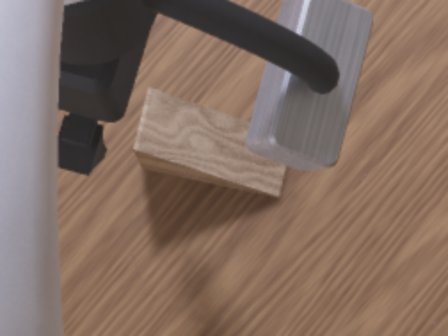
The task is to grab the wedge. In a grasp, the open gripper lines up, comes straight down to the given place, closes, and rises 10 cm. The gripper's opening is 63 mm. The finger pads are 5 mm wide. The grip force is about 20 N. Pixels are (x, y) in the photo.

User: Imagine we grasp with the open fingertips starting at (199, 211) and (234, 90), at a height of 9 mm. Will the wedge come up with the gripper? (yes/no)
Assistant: yes
